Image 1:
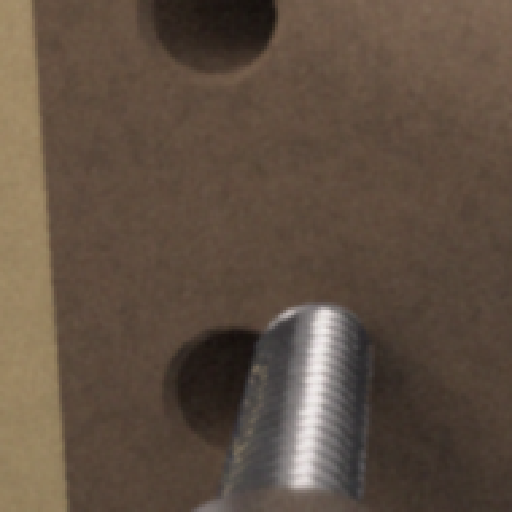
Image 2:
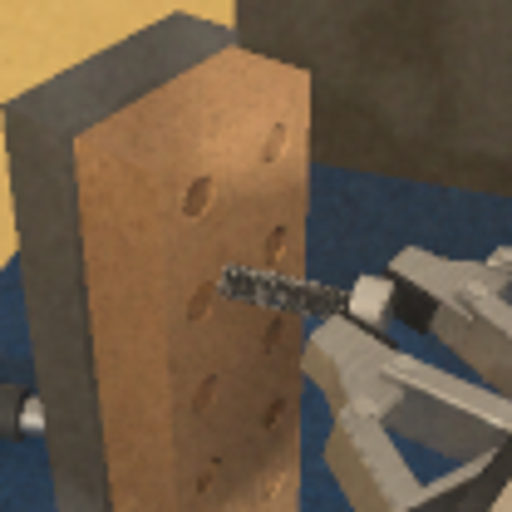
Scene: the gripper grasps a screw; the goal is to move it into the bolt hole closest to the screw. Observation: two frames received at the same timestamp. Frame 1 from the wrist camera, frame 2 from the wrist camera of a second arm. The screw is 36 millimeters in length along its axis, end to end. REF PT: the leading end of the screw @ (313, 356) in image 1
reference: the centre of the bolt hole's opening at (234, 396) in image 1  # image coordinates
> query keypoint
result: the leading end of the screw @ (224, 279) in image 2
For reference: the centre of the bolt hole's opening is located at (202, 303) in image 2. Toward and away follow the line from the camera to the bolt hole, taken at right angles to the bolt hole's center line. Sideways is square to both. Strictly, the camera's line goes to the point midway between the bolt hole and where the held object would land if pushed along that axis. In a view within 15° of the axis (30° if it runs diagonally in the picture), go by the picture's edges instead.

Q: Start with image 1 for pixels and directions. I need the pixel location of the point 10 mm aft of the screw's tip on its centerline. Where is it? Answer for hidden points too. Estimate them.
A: (300, 432)

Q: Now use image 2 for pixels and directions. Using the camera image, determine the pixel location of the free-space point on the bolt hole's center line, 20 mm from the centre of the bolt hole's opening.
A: (278, 339)

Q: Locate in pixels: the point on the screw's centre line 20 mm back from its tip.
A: (313, 299)

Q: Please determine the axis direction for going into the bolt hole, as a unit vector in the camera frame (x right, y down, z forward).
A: [-0.83, -0.30, 0.47]

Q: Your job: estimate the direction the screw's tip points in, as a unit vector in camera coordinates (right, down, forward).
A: [-0.96, -0.18, 0.23]

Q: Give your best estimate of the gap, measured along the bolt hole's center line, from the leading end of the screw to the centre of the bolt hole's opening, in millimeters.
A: 1.2 mm

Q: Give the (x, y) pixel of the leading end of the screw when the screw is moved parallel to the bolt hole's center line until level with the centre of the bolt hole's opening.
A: (220, 277)

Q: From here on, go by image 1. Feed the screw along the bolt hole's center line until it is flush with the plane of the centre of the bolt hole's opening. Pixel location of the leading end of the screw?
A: (320, 347)

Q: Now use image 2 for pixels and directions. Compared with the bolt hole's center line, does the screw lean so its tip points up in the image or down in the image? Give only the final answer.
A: down

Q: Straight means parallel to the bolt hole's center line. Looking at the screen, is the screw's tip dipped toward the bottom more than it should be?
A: Yes

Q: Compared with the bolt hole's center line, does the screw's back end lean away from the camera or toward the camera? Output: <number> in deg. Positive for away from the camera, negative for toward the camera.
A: +13

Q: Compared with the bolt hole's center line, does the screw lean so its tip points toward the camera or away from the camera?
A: toward

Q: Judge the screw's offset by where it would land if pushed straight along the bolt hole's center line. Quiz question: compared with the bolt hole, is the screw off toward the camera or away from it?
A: Away from it

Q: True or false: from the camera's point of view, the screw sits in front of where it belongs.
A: False

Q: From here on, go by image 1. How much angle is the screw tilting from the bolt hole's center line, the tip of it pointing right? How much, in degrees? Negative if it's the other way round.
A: -13

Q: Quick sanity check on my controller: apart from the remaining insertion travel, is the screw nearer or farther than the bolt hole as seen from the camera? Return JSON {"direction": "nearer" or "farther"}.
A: {"direction": "nearer"}
